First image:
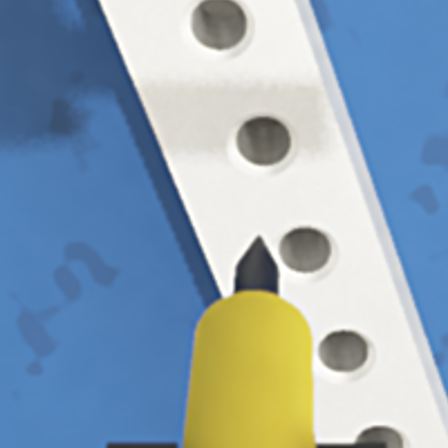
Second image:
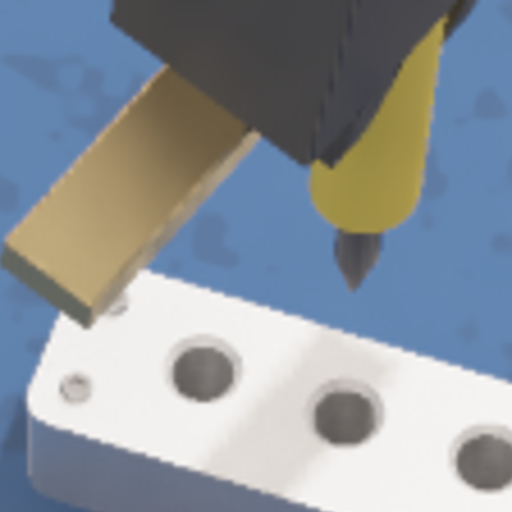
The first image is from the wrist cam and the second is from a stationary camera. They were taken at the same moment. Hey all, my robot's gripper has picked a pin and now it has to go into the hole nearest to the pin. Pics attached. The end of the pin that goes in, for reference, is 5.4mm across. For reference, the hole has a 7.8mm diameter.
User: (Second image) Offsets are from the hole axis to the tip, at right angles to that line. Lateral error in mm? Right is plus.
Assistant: -0.9 mm
